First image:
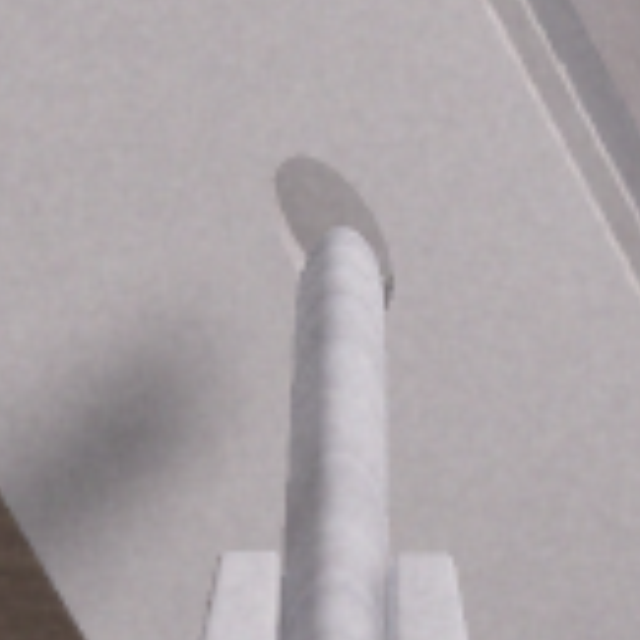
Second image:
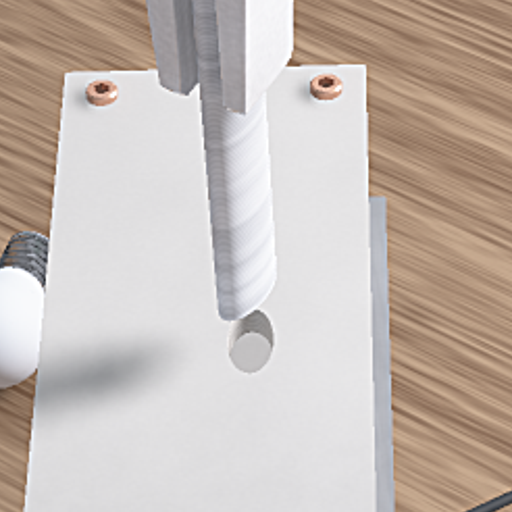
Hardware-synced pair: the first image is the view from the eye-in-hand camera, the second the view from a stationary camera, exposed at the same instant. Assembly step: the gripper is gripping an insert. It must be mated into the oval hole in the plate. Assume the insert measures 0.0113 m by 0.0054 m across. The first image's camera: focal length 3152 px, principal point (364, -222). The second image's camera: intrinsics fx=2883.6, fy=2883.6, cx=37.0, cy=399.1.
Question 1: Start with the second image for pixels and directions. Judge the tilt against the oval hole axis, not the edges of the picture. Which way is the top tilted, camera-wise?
Toward the camera.

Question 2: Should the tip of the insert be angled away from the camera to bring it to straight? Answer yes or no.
no

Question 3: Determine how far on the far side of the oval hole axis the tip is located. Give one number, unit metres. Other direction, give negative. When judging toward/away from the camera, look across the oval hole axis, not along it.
-0.0013

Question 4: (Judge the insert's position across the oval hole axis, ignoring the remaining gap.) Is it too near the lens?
Yes

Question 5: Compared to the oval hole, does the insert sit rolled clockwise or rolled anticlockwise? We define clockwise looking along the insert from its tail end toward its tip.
clockwise

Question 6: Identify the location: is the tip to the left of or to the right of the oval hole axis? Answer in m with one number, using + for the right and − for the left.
-0.0001

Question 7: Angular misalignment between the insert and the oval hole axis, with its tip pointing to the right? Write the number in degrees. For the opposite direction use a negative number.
1
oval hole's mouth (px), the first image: (332, 238)
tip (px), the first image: (339, 315)
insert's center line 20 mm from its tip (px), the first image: (337, 472)
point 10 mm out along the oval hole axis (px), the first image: (330, 298)
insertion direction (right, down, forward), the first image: [0.01, -0.22, 0.98]
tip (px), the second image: (247, 291)
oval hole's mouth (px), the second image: (250, 340)
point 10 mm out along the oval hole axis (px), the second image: (247, 282)
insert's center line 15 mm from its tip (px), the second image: (240, 203)
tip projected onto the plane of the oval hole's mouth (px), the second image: (249, 347)
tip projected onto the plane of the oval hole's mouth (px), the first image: (341, 256)
